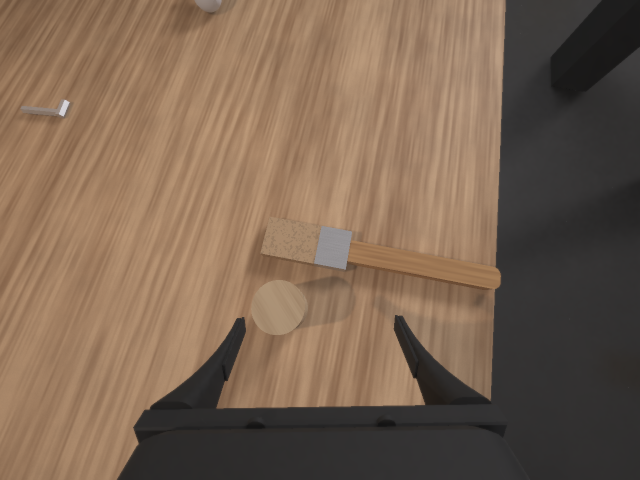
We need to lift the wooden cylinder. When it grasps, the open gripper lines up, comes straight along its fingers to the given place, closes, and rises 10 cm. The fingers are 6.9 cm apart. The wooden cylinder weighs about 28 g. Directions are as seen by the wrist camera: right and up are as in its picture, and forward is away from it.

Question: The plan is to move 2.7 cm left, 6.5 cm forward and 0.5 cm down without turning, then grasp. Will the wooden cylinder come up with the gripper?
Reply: Yes.
